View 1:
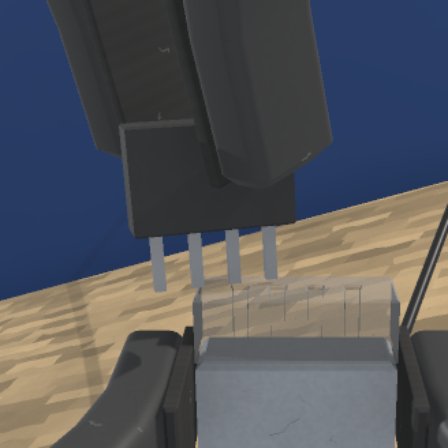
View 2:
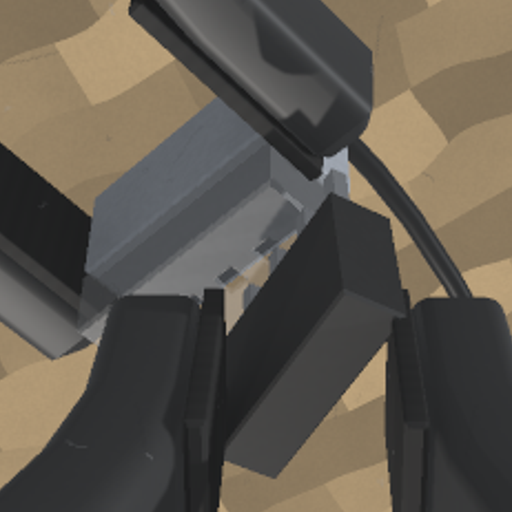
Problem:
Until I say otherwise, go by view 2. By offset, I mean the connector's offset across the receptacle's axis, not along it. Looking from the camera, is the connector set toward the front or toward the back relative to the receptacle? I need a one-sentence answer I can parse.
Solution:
It is set toward the front.

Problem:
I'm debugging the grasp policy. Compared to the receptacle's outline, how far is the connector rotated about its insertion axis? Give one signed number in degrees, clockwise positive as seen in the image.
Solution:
-16.2°

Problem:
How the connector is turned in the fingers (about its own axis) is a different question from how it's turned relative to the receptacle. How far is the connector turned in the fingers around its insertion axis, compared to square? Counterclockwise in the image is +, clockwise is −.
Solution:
-30.5°

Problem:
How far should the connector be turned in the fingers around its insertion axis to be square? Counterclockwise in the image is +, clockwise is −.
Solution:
30.5°

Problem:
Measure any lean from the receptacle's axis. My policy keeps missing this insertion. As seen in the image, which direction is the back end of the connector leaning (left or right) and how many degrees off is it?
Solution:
Right, 2.3 degrees

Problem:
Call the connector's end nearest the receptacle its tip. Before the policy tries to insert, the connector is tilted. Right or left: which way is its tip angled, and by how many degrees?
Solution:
Left, 2.3 degrees

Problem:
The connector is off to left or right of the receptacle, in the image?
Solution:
Right

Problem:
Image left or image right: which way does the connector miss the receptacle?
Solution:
Image right

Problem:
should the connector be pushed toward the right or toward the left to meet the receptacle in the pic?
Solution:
toward the left
